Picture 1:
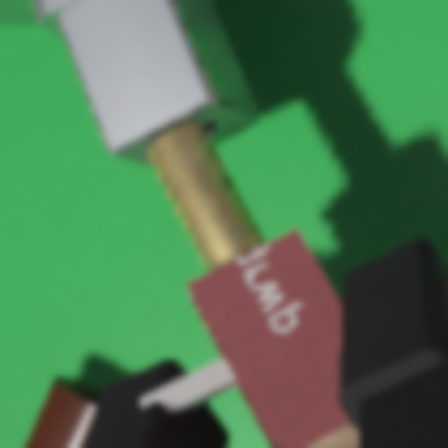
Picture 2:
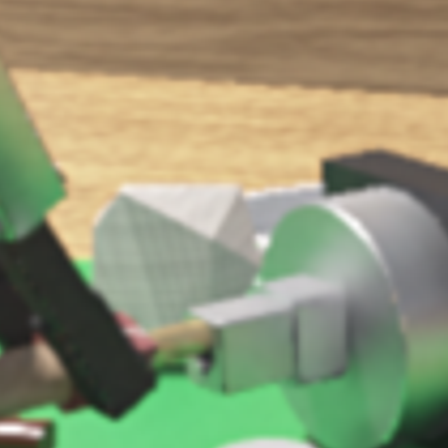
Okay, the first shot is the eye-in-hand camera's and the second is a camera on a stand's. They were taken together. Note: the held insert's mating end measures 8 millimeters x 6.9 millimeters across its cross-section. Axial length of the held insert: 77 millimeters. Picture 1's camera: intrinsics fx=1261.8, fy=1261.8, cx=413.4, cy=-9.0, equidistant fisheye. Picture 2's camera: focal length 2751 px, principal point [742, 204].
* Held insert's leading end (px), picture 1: [175, 138]
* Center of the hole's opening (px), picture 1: [188, 138]
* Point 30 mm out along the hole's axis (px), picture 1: [297, 388]
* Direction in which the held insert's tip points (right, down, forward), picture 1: [-0.50, -0.81, 0.32]
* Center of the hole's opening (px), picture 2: [204, 353]
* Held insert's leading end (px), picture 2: [200, 335]
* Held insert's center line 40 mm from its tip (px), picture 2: [32, 378]
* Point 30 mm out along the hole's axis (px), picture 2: [73, 383]
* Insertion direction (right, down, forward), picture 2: [0.74, -0.16, 0.66]
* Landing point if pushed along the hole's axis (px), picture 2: [202, 335]
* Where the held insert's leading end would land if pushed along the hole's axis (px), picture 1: [173, 135]
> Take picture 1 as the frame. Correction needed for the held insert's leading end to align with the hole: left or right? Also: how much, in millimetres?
Right, 1.4 mm
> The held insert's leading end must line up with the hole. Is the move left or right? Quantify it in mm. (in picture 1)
Right, 1.4 mm
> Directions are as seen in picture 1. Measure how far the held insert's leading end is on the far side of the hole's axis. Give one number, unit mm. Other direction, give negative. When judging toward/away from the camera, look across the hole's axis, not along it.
-3.6
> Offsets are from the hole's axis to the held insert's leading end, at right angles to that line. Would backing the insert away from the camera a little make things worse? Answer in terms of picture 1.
No
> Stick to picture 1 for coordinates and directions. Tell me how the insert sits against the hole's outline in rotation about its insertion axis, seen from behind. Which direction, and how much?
Clockwise, 21 degrees
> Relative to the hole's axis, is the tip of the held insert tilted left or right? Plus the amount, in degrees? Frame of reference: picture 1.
Left, 5°
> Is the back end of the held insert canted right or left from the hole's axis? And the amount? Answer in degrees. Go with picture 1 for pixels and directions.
Right, 5°
